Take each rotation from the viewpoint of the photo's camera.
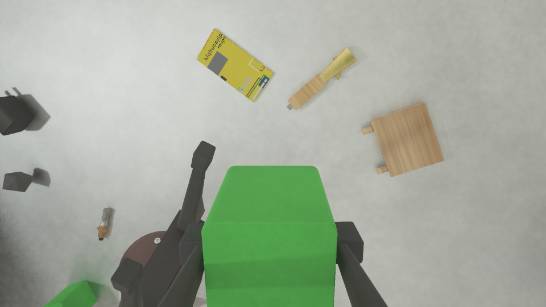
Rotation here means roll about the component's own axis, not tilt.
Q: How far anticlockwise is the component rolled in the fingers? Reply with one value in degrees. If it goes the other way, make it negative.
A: 0
